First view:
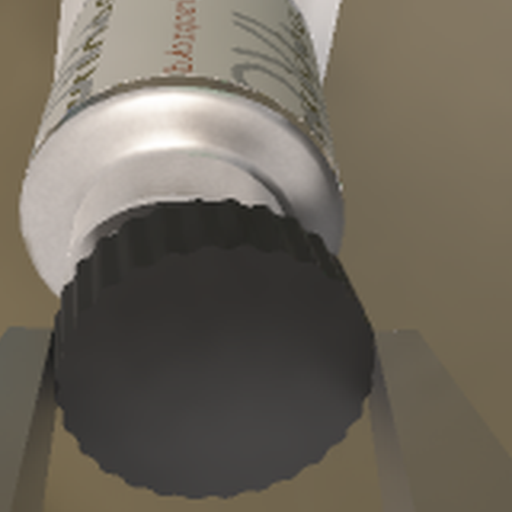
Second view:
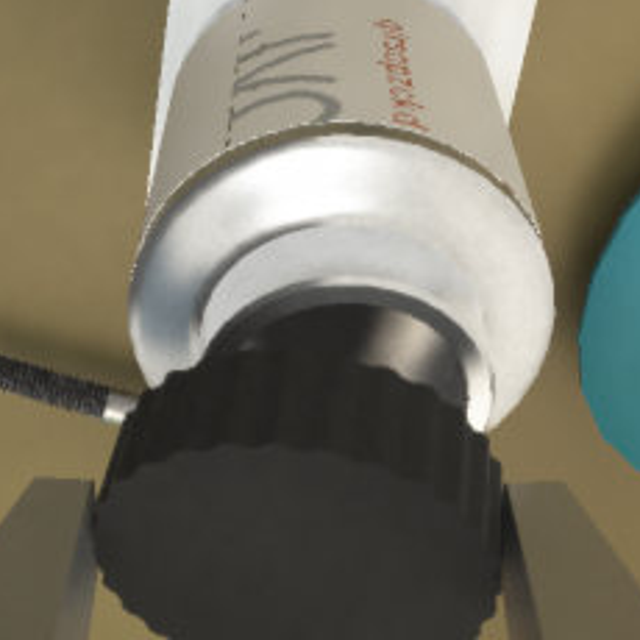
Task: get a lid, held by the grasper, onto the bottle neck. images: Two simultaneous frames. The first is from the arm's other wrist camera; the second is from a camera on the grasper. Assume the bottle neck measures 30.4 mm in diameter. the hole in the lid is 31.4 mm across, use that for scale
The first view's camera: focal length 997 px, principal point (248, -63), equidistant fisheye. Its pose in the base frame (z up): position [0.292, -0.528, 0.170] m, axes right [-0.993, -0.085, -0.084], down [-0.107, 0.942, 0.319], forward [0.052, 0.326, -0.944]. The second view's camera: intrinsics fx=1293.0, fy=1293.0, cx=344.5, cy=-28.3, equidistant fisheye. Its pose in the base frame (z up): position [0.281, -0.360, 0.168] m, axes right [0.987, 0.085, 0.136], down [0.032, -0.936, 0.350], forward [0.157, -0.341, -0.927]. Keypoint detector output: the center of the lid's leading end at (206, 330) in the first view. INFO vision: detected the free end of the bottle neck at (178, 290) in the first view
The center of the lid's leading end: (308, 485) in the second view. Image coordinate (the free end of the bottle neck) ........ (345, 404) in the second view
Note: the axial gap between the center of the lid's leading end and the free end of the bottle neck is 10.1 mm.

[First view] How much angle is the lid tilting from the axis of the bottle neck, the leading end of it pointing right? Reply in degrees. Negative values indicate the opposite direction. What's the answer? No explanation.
-7.4
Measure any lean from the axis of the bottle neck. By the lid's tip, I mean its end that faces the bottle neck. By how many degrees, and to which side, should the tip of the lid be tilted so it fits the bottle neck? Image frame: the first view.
7.4° to the right
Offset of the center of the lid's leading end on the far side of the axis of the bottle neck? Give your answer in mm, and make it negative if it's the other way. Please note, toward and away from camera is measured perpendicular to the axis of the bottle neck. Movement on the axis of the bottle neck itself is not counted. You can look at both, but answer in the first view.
-2.1
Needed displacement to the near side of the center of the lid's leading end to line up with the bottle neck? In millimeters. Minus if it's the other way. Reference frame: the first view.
-2.1
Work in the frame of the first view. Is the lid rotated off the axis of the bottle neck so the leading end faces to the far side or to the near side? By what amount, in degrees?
8.4 deg to the far side
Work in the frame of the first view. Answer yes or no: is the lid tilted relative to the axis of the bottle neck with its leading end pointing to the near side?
No
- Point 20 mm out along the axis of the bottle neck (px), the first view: (173, 398)
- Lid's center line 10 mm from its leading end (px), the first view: (217, 378)
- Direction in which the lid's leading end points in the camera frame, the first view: [-0.16, -0.20, 0.97]
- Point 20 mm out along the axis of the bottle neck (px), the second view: (351, 543)
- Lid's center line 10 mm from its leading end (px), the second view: (293, 568)
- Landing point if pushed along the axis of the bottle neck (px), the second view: (307, 418)
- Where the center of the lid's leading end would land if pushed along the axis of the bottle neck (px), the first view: (206, 279)
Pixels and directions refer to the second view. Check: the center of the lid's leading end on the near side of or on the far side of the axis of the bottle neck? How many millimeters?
1.8 mm to the far side
